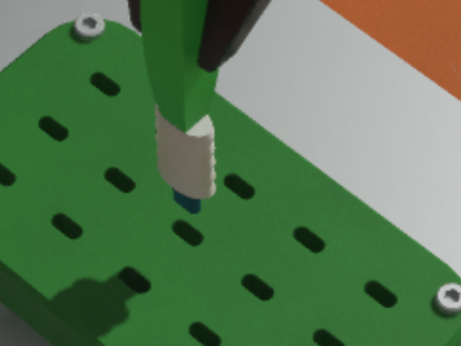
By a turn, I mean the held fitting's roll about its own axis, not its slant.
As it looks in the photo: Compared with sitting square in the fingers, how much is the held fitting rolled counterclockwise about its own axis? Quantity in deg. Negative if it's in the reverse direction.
-7
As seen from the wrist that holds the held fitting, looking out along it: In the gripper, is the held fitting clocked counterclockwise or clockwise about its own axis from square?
clockwise
